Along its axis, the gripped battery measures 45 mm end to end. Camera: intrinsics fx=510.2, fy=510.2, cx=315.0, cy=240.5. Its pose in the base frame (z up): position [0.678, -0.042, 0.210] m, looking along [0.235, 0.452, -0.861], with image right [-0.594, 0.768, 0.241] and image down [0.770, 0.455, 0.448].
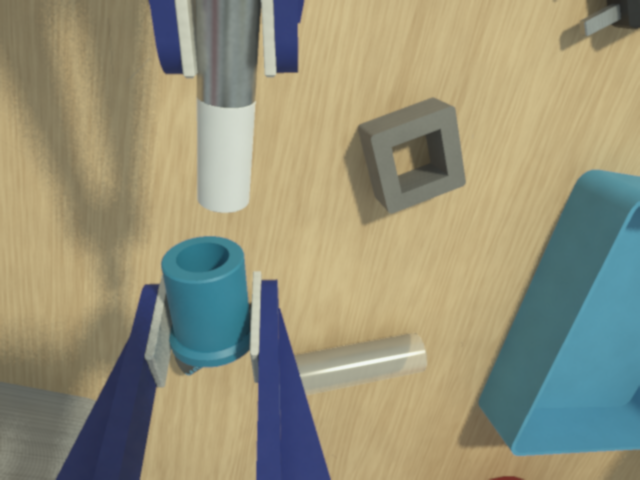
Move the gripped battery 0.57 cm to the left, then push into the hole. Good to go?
No. Tilt the gripped battery's back end 7° to the left and 4° further from the camera, pivoting on its tip. Then make that move, and push it straight in.
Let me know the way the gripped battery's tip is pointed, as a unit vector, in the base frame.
[0.83, 0.53, -0.16]
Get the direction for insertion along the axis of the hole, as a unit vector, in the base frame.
[0.77, 0.63, -0.09]
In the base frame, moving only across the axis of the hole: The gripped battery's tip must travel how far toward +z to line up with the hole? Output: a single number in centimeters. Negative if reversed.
0.04
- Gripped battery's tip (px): (223, 200)
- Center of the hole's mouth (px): (202, 256)
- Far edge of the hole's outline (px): (201, 242)
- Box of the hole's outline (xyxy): [175, 242, 229, 272]
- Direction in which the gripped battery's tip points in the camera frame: [-0.13, 0.81, 0.57]
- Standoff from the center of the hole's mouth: 1.29 cm
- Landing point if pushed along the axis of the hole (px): (229, 252)
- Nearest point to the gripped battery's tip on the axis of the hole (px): (195, 204)
